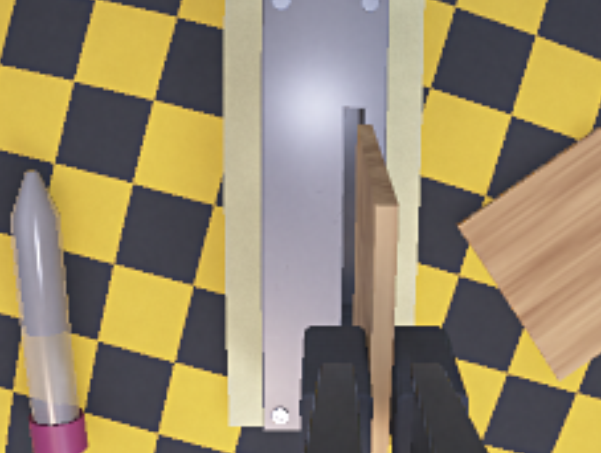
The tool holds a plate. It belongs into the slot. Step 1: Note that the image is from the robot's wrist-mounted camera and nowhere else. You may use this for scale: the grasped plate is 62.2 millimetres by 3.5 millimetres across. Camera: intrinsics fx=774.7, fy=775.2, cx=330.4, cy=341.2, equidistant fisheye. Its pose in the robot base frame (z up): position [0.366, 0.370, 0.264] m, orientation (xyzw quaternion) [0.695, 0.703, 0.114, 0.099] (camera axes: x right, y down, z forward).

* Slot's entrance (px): (352,219)
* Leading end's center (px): (362,252)
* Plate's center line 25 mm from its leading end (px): (366,290)
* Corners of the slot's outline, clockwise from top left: (345,108), (364,108), (359,326), (341,326)
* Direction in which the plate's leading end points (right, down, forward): [0.00, -0.43, 0.90]
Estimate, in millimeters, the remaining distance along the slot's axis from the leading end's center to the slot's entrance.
Unclear from nearly end-on: probably 30 to 54 mm. A look from the side would help.
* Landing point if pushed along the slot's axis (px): (354,227)
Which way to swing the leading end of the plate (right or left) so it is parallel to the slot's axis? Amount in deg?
1° left
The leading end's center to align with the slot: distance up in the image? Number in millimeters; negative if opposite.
2
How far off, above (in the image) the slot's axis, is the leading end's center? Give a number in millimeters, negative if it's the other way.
-2
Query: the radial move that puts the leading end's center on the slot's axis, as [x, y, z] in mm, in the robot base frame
[-2.4, -0.6, 0.0]
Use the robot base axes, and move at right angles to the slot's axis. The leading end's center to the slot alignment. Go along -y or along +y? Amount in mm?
1 mm -y
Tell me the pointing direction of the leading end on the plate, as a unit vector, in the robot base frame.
[-0.14, 0.01, -0.99]
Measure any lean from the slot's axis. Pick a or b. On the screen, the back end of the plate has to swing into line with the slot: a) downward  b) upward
b
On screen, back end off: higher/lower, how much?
Lower, 8°
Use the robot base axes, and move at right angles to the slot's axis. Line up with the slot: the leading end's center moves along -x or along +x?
-x
